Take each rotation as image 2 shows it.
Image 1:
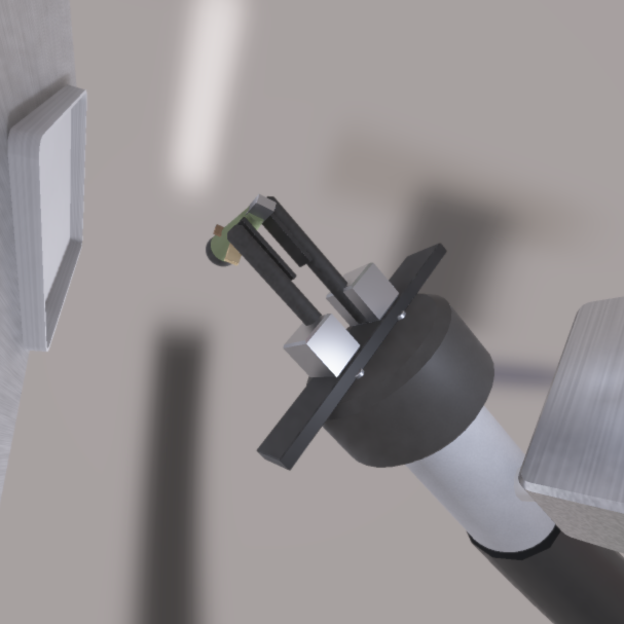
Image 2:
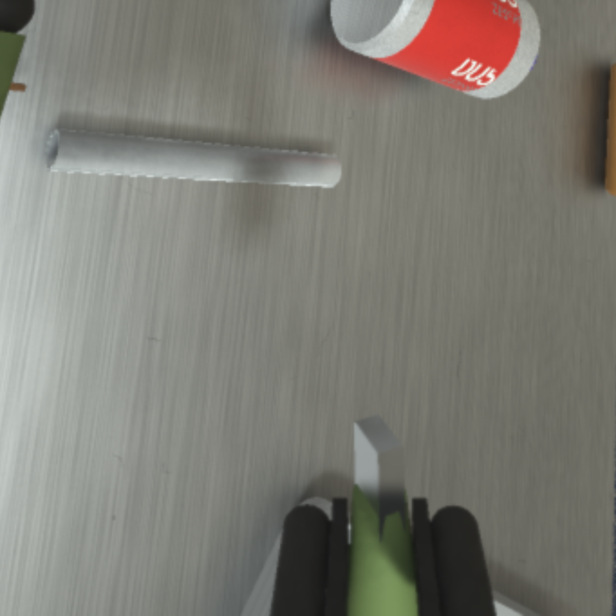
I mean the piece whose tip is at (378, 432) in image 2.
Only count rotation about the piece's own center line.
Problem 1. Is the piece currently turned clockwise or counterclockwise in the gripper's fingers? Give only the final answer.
Counterclockwise

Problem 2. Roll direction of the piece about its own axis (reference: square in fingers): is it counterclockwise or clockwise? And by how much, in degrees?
26° counterclockwise
